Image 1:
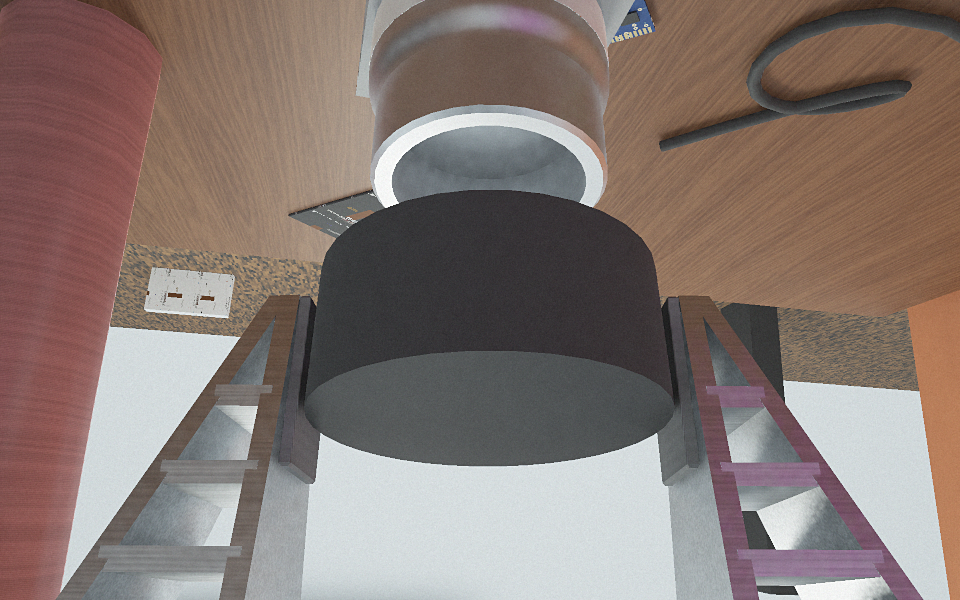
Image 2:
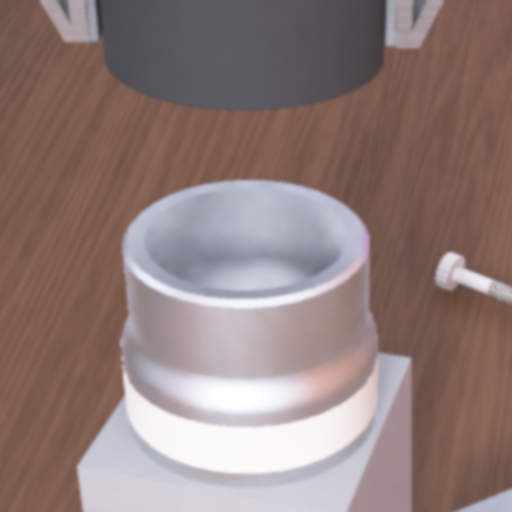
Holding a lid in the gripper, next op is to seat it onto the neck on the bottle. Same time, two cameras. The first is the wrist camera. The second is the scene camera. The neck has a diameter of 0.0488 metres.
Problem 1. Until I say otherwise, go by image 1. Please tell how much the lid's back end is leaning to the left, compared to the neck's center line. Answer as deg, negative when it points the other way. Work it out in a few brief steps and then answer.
Leading end at (488, 287)
20 mm back along its center line: (488, 403)
If it were straight, that would be at (487, 404)
The difference has a component of 0.8 px to the right
At about 6.56 px/mm, that's 0.8 / 6.56 = 0.1 mm
Its back end leans asin(0.1 / 20) = 0° that way
Answer: 0
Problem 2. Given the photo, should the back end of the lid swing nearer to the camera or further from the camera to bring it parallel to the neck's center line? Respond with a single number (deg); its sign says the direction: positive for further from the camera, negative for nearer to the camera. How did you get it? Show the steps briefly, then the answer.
Leading end at (488, 287)
20 mm back along its center line: (488, 403)
If it were straight, that would be at (487, 404)
The difference has a component of 1.7 px nearer to the camera
At about 1.87 px/mm, that's 1.7 / 1.87 = 0.9 mm
Its back end leans asin(0.9 / 20) = 3° that way, so its leading end points further from the camera
Answer: 3
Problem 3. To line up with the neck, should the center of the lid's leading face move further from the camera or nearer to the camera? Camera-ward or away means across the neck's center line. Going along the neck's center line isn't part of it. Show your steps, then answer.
Image 1: leading end at (488, 287), neck at (488, 189)
Image 2: leading end at (245, 56), neck at (246, 236)
Let g be the gap along the axis, d the offset away from image 1's camera, and s the offset to the right in image 1
s ≈ -0.1 mm
In image 1 it looks 16.1 mm out along the axis: 0.82 g + 0.57 d = 16.1
In image 2 it looks 34.8 mm out along the axis: 0.87 g - 0.5 d - 0.04 s = 34.8
Solving: g = 30.8 mm, d = -16.0 mm
Answer: further
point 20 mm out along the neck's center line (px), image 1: (488, 275)
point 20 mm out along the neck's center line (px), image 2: (243, 144)
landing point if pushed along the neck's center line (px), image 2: (250, 196)
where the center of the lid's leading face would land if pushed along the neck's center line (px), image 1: (488, 138)
